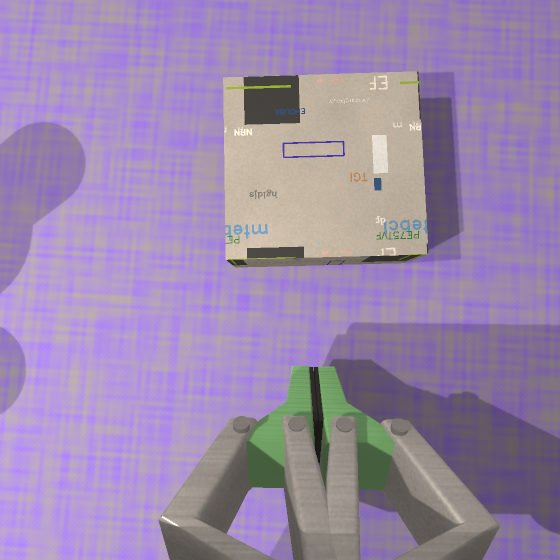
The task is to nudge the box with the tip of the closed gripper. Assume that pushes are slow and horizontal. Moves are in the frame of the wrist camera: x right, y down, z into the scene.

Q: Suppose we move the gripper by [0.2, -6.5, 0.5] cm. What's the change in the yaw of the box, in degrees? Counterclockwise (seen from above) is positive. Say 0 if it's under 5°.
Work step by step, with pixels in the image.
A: The push goes from [312, 388] to [316, 205].
In the image, it goes mostly up.
The center of mass is at [320, 176].
The push's line passes through the center of mass.
Pushing up, through the center of mass, slides it with almost no turn.
Answer: 0

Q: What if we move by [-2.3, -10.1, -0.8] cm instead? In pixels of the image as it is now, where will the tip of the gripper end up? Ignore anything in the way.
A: [244, 91]
